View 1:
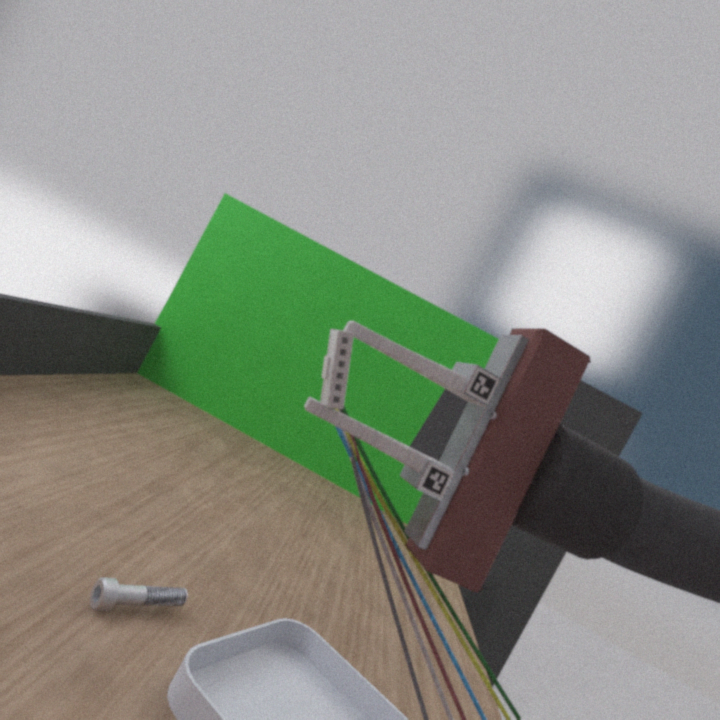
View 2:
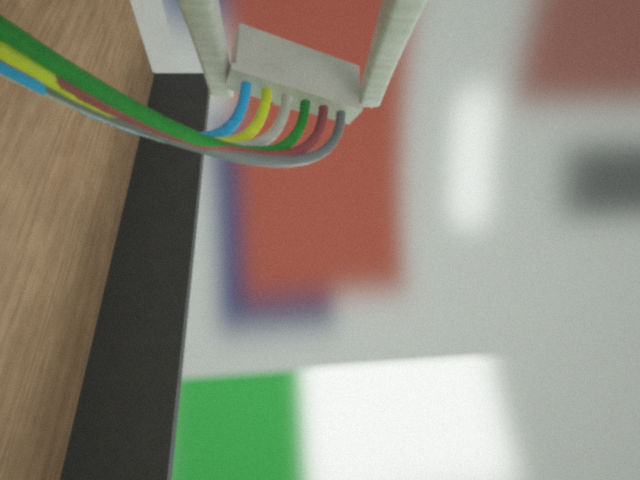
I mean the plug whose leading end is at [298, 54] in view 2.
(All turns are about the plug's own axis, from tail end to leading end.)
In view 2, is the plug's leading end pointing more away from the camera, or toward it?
away

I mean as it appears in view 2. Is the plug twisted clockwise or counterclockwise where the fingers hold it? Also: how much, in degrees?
clockwise, 19.7°

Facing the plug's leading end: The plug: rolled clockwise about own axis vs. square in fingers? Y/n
no

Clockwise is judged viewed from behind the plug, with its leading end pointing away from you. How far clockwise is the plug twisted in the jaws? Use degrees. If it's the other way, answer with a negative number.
+19.7
